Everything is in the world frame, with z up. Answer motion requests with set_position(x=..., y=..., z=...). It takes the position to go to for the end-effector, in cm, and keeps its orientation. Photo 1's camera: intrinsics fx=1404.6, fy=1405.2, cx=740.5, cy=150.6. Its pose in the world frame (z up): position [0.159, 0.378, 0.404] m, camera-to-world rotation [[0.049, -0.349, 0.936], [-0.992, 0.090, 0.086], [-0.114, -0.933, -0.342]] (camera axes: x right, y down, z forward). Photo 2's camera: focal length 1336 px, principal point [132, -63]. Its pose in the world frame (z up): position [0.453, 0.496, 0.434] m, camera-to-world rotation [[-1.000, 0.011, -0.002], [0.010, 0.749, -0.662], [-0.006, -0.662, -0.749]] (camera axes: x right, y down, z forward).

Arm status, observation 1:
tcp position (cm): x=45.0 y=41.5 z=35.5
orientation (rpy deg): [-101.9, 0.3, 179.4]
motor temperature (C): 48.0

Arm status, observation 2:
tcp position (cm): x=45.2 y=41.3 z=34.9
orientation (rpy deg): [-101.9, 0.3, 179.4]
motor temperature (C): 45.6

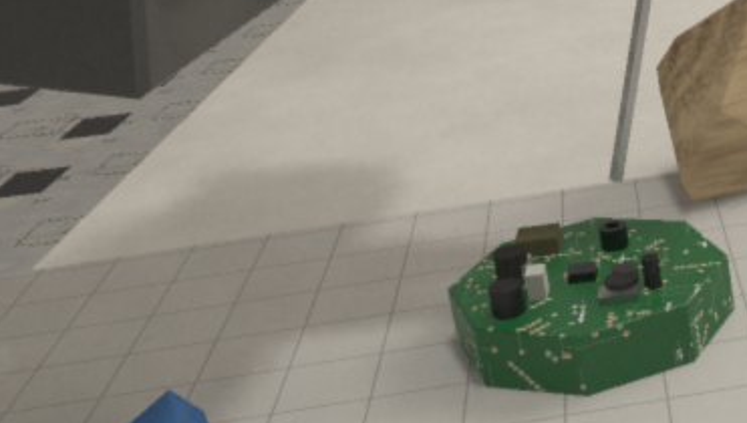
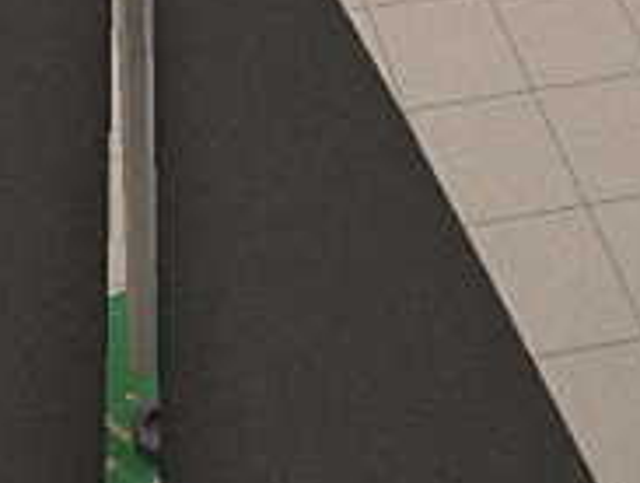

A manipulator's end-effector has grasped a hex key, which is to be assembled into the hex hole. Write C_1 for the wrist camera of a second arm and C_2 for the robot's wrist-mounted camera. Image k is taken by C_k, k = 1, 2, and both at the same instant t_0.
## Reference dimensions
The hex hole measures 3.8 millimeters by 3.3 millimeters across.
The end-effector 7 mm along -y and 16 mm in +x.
set_position(x=46.8, y=40.6, z=34.9)

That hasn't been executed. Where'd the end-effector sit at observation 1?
x=45.0 y=41.5 z=35.5

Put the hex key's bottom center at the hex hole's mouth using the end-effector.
set_position(x=45.0, y=41.5, z=33.9)
